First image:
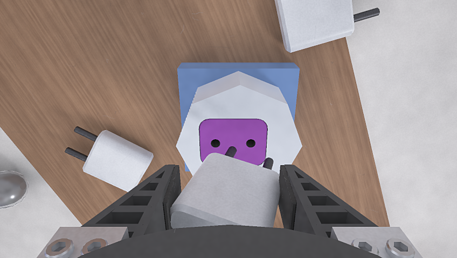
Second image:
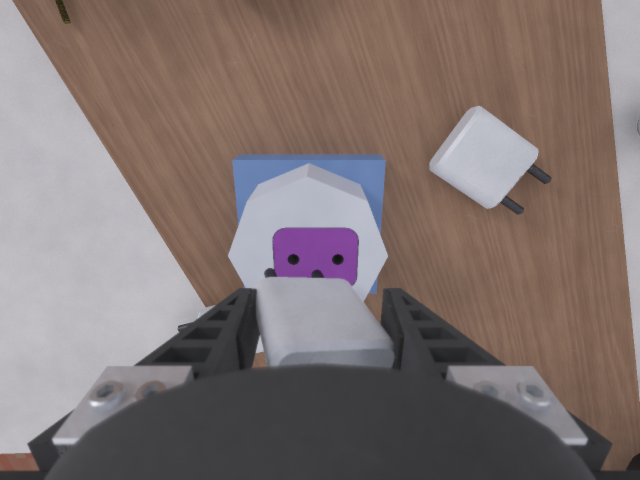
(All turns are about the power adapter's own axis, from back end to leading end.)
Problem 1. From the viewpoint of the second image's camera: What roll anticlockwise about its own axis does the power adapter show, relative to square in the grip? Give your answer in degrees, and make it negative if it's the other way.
-10

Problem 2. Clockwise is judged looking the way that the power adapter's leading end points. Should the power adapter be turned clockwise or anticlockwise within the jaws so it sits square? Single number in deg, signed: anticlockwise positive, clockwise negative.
10

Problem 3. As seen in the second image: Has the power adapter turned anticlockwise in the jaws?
no

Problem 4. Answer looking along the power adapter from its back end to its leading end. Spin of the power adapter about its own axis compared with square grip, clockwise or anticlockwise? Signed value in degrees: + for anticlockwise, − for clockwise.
-10
